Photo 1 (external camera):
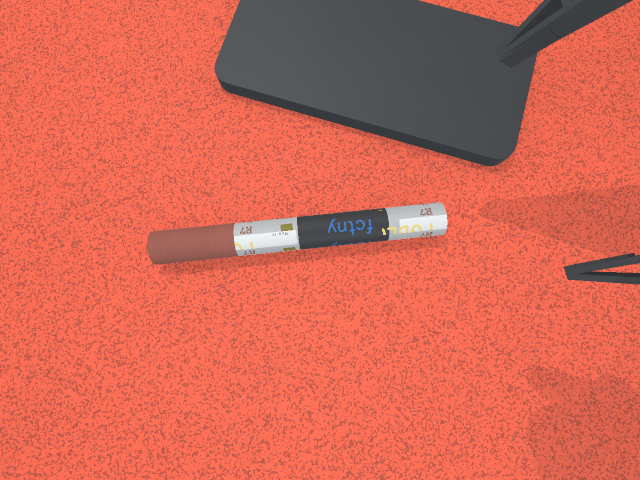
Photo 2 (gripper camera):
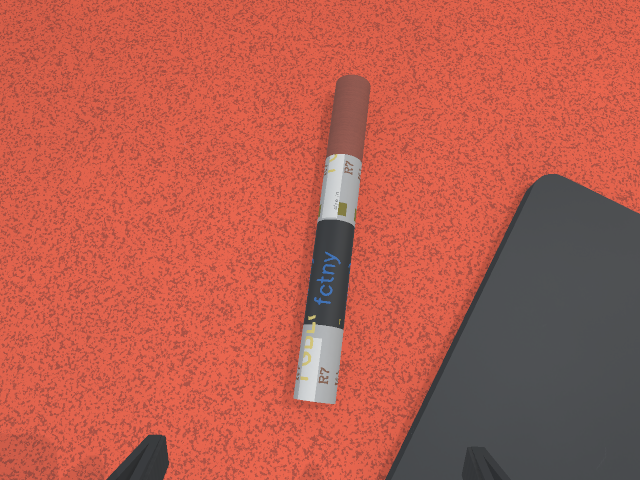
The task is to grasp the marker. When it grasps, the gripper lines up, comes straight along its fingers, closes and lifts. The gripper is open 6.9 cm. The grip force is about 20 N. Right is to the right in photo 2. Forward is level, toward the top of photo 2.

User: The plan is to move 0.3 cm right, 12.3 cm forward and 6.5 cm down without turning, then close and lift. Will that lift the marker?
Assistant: Yes

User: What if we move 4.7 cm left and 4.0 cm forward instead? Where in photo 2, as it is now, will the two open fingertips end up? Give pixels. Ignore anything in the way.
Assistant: (0, 279) and (266, 289)

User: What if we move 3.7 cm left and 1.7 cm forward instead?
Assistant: (22, 375) and (306, 386)

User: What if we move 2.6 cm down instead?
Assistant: (195, 437) and (437, 446)

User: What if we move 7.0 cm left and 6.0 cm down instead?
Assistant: (24, 427) and (217, 434)

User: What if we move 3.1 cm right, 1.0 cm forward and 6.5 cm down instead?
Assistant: (307, 396) and (492, 403)
